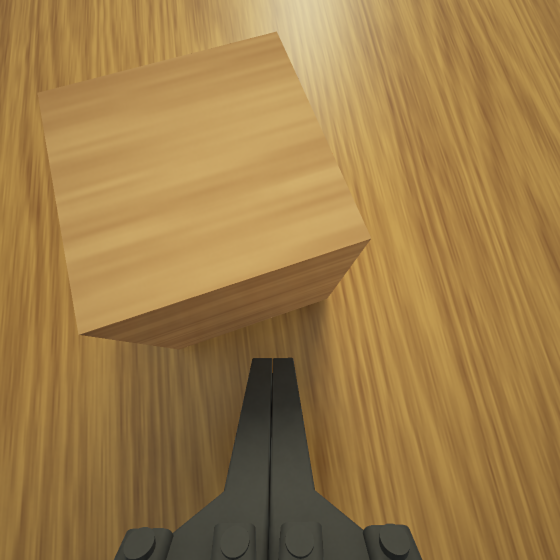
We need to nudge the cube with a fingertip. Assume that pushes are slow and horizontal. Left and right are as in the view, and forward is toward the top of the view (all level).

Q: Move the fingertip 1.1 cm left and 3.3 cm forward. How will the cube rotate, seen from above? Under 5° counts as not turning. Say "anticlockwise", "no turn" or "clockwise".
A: no turn

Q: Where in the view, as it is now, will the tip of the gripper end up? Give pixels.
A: [244, 291]

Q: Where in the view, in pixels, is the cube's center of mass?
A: [218, 221]

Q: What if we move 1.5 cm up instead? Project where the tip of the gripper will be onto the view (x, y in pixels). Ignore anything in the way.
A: [272, 386]
